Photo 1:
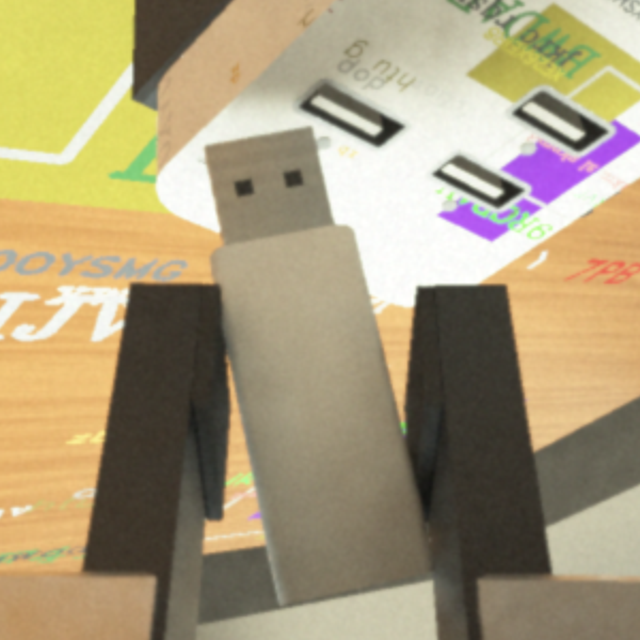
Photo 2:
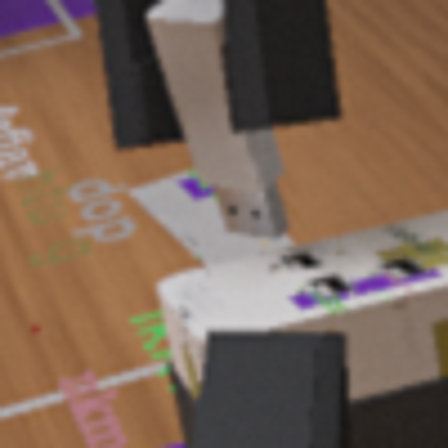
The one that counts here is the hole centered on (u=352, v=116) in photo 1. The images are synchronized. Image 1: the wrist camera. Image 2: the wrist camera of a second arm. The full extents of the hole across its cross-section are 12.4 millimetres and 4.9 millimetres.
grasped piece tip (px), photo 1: [257, 142]
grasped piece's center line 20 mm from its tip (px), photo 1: [296, 317]
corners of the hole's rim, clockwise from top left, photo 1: [296, 107], [324, 81], [407, 125], [378, 148]
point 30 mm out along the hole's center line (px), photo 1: [380, 343]
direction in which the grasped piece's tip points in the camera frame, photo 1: [-0.21, -0.94, 0.27]
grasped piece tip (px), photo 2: [258, 230]
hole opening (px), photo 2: [301, 261]
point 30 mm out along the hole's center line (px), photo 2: [272, 102]
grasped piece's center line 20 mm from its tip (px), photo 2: [231, 141]
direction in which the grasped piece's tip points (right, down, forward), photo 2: [0.20, 0.78, 0.60]
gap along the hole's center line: 0.0053 m
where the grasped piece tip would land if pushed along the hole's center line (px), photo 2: [263, 257]
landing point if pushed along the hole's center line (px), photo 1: [255, 106]

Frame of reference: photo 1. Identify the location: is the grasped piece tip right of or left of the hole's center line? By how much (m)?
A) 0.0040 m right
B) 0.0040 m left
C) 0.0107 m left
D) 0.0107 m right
C

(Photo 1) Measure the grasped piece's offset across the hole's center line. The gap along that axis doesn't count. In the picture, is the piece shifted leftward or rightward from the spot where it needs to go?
It's shifted leftward.

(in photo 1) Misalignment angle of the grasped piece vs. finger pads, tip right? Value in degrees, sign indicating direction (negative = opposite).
-12.7

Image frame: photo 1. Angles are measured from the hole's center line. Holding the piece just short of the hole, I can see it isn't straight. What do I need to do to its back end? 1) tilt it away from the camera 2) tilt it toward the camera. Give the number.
2

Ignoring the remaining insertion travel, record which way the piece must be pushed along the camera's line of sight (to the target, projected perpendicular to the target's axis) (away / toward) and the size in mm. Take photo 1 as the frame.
Away, 3.1 mm

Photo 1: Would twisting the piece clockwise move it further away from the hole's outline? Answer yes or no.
No

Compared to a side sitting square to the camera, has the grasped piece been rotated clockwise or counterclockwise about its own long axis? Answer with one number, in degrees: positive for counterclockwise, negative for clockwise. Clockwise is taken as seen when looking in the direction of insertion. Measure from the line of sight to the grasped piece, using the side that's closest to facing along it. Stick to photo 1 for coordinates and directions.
-5.1

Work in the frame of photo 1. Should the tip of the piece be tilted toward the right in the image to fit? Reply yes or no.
yes

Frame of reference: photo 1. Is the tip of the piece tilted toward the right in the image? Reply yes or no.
no
